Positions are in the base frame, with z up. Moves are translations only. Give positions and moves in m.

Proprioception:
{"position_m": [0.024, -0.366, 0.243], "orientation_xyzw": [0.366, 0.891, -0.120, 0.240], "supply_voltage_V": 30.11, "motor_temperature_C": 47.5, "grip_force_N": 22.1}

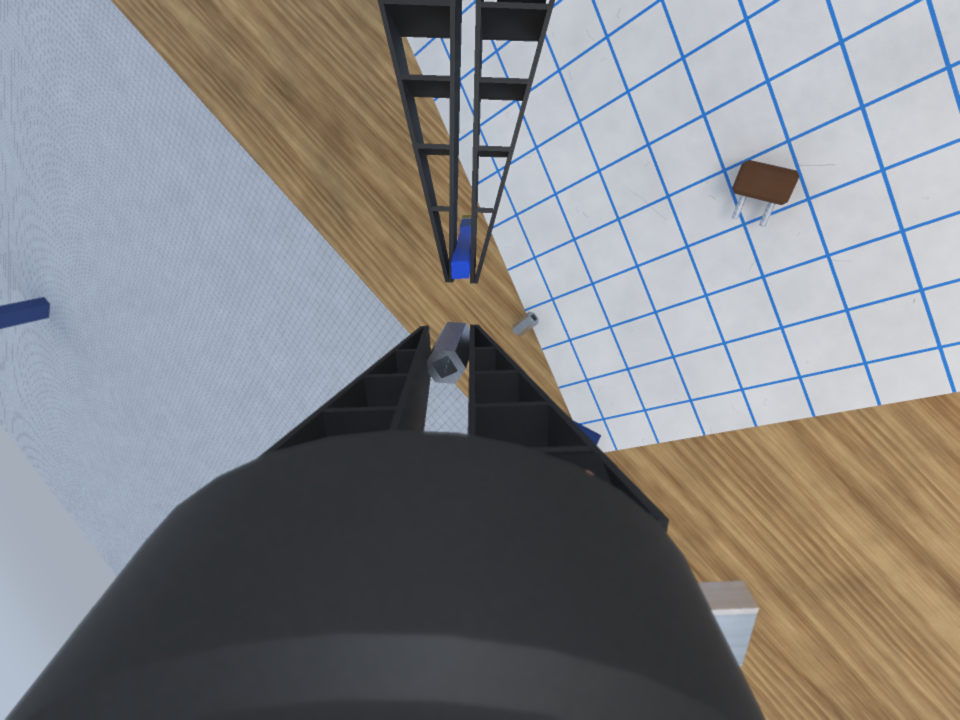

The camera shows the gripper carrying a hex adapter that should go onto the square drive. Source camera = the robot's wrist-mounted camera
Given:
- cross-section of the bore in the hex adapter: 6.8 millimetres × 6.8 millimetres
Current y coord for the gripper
-0.366 m
